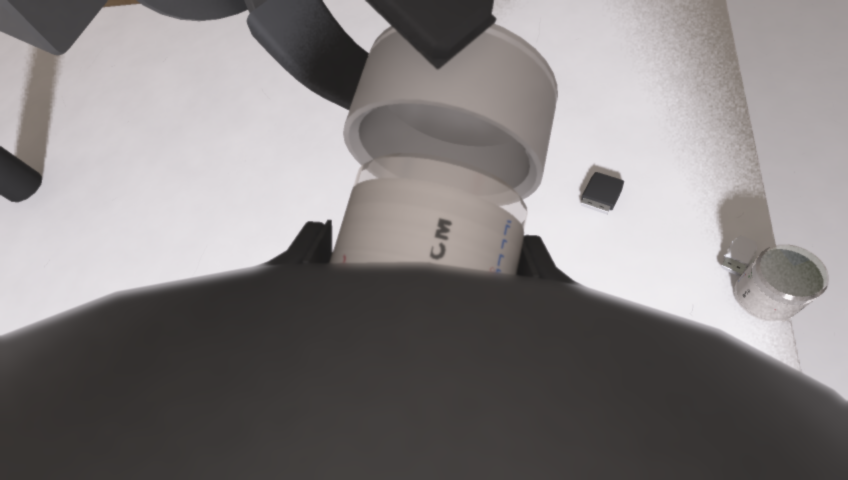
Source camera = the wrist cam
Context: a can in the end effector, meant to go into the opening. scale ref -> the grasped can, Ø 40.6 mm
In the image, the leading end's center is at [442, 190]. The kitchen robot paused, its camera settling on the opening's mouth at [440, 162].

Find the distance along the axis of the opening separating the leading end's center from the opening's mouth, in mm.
9.3 mm
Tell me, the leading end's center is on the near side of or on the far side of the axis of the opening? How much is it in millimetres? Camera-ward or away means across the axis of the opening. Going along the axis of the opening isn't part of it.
Near side, 4.6 mm
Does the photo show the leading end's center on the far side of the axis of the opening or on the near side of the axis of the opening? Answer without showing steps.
Near side
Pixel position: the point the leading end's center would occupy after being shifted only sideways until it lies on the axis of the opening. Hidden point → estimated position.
[431, 195]
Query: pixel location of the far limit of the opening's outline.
[432, 196]
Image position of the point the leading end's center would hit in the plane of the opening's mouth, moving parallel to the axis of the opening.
[451, 156]
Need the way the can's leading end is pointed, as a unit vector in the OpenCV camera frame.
[0.24, -0.94, 0.25]
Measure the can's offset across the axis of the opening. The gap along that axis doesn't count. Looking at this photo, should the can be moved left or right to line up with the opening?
It should be moved left.
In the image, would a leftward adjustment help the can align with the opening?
Yes
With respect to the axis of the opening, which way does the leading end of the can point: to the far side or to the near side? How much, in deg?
Near side, 3°
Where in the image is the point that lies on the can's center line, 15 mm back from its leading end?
[427, 250]
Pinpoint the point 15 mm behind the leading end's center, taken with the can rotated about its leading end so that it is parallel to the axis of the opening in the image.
[427, 249]
